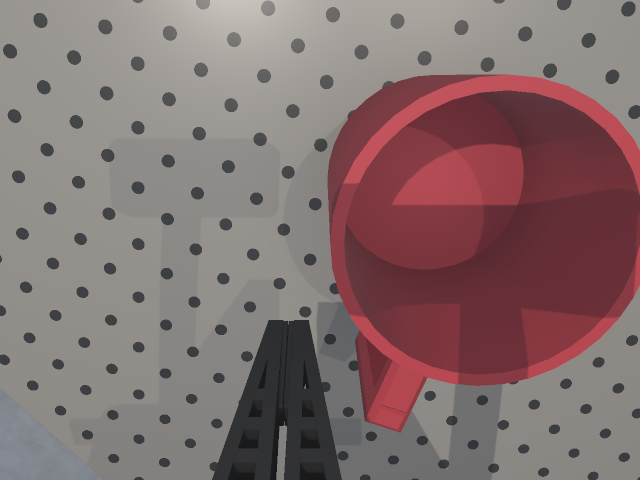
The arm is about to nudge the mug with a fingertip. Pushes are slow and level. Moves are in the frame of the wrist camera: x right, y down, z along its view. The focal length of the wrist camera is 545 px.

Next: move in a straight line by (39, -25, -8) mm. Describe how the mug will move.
It slides, and turns clockwise by about 10° (seen from above).
